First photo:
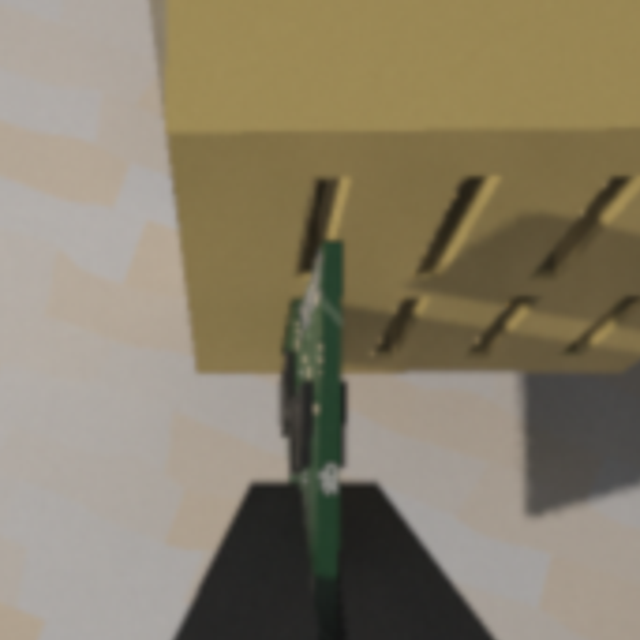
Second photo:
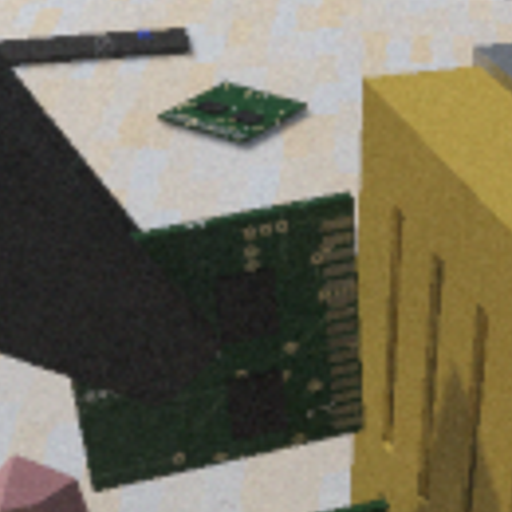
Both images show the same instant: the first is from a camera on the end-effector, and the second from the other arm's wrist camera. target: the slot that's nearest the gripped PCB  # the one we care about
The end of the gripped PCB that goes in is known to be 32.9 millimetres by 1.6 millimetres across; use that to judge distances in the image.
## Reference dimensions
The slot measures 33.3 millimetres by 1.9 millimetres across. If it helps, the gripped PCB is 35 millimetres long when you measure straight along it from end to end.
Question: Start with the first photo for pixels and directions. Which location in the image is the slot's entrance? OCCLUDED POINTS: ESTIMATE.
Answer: (318, 235)
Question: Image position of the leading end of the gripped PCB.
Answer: (320, 275)
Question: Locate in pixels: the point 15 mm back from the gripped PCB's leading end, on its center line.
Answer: (316, 450)
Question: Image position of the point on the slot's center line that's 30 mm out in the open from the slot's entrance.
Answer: (325, 579)
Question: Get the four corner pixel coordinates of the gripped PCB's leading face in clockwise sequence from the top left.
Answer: (323, 238), (344, 239), (318, 304), (301, 303)
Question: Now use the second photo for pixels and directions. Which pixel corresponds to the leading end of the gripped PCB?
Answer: (357, 316)
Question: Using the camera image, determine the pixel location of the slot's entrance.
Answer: (392, 335)
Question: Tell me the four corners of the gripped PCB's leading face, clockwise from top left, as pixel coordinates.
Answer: (350, 190), (354, 197), (365, 430), (360, 423)
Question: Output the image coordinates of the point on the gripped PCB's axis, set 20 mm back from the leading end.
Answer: (193, 352)
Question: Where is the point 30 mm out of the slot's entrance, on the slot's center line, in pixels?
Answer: (148, 379)
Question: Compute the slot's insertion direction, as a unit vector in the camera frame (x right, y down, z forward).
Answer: [0.93, -0.17, 0.34]
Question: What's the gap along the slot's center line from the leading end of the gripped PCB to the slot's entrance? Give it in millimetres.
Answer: 4 mm
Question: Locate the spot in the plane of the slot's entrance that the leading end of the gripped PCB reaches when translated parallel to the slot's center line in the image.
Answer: (392, 310)
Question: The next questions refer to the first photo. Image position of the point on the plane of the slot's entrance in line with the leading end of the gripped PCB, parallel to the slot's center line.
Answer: (319, 225)
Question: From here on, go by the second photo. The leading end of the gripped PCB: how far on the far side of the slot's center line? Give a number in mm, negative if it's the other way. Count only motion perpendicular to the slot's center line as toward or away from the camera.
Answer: -2
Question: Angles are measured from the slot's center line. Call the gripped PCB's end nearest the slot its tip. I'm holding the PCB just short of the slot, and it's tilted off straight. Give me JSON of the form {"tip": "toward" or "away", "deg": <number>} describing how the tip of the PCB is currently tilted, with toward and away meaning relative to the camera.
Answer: {"tip": "toward", "deg": 4}
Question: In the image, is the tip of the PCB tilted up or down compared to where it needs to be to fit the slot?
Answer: up
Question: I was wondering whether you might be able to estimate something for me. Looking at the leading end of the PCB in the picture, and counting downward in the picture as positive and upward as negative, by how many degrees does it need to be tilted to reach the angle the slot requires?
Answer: +2°
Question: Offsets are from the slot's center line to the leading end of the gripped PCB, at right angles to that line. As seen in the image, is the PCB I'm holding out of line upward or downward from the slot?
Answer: upward
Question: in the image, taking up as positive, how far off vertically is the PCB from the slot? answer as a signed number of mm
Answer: +3 mm
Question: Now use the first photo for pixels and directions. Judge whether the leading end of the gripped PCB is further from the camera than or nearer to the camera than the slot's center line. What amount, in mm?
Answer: 3 mm nearer
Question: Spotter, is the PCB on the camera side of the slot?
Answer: Yes
